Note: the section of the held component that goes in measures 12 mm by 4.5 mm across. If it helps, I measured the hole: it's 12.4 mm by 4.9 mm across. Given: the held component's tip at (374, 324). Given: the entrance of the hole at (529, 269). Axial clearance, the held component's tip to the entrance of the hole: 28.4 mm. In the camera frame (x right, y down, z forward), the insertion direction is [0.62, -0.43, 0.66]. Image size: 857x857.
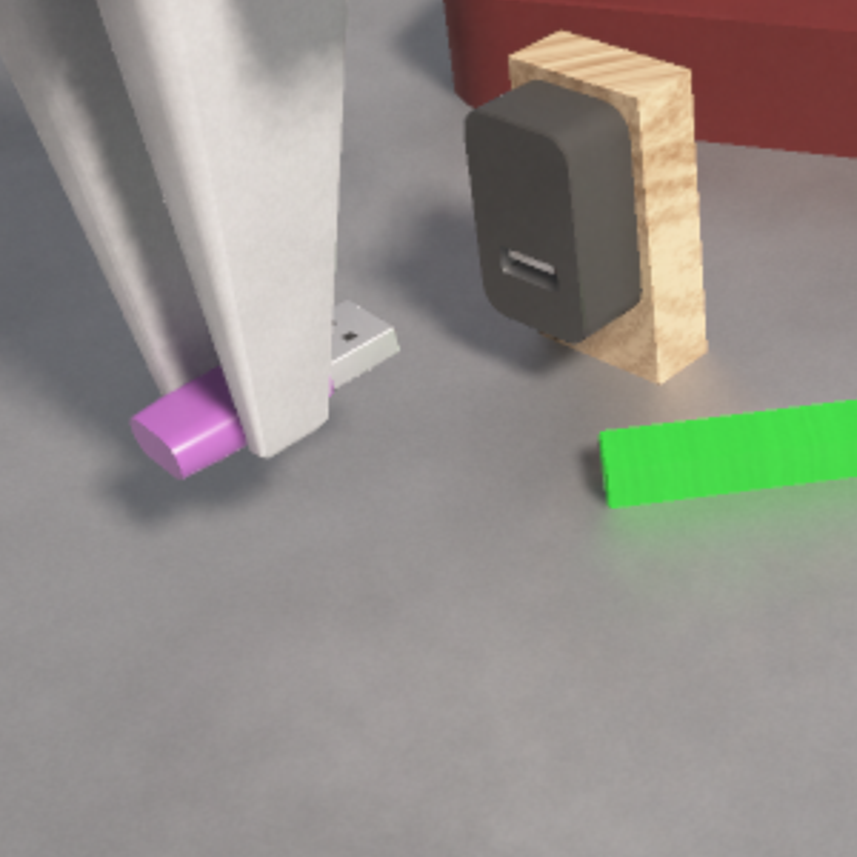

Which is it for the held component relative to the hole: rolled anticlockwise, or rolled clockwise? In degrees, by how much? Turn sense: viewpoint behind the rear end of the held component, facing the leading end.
1° anticlockwise
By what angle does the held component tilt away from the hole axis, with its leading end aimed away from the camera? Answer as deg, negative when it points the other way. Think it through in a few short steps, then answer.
Leading end at (374, 324)
30 mm back along its center line: (198, 424)
If it were straight, that would be at (211, 419)
The difference has a component of 15.5 px further from the camera
At about 3.32 px/mm, that's 15.5 / 3.32 = 4.7 mm
Its rear end leans asin(4.7 / 30) = 9° that way, so its leading end points nearer to the camera
Final answer: -9
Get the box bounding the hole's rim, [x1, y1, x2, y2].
[499, 244, 559, 294]
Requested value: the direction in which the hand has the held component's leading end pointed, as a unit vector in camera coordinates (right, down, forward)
[0.71, -0.46, 0.53]
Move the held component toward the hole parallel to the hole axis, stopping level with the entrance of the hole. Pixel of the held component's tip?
(509, 245)
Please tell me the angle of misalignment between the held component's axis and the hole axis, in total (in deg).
9
